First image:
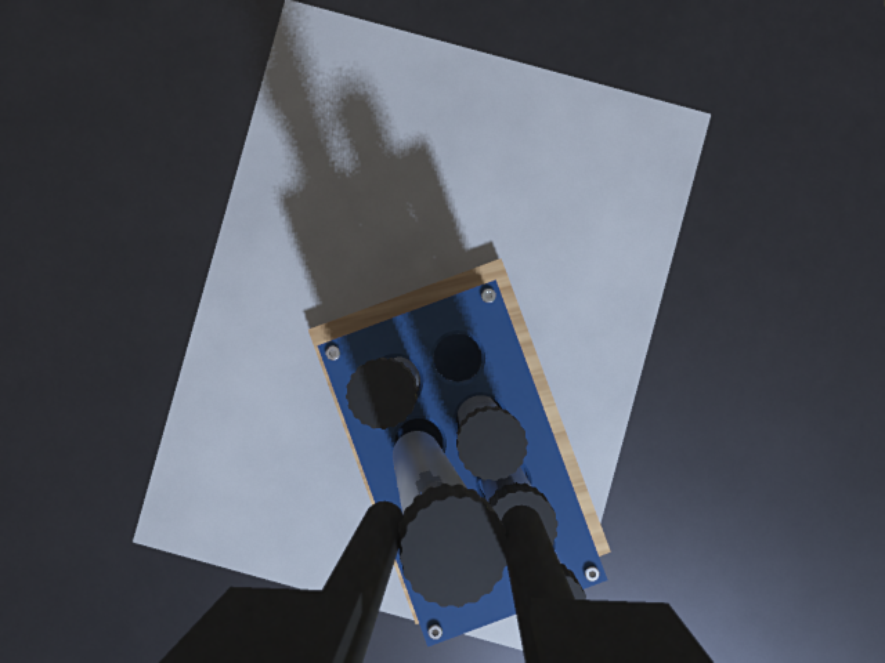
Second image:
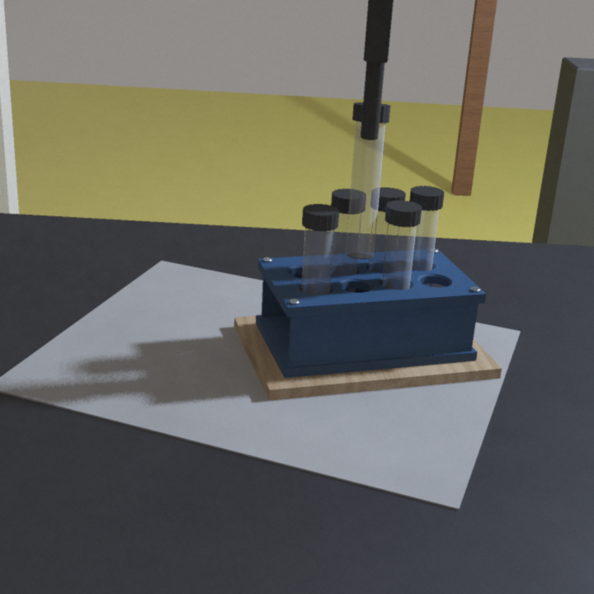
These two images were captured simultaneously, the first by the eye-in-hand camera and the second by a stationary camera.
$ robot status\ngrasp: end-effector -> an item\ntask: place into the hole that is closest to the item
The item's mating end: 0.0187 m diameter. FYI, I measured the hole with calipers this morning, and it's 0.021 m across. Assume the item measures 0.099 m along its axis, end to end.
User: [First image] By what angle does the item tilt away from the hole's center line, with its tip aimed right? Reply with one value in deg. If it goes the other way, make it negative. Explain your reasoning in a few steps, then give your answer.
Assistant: Tip at (416, 454)
50 mm back along its center line: (430, 489)
If it were straight, that would be at (407, 490)
The difference has a component of 22.3 px right
At about 3.35 px/mm, that's 22.3 / 3.35 = 6.7 mm
Its tail end leans asin(6.7 / 50) = 8° that way, so its tip points left
So: -8

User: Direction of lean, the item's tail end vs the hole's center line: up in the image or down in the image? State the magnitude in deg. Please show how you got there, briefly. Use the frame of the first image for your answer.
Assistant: Tip at (416, 454)
50 mm back along its center line: (430, 489)
If it were straight, that would be at (407, 490)
The difference has a component of 0.4 px up in the image
At about 3.35 px/mm, that's 0.4 / 3.35 = 0.1 mm
Its tail end leans asin(0.1 / 50) = 0° that way
So: 0°
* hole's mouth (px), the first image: (418, 443)
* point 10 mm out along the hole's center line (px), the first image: (417, 447)
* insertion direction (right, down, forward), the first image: [0.00, 0.01, 1.00]
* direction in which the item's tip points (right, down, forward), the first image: [-0.13, 0.02, 0.99]
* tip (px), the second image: (359, 256)
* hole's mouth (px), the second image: (356, 285)
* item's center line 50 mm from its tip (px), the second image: (365, 181)
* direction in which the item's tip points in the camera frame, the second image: [-0.06, 0.96, 0.29]
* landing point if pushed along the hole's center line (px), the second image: (356, 285)
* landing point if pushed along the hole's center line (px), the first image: (418, 444)
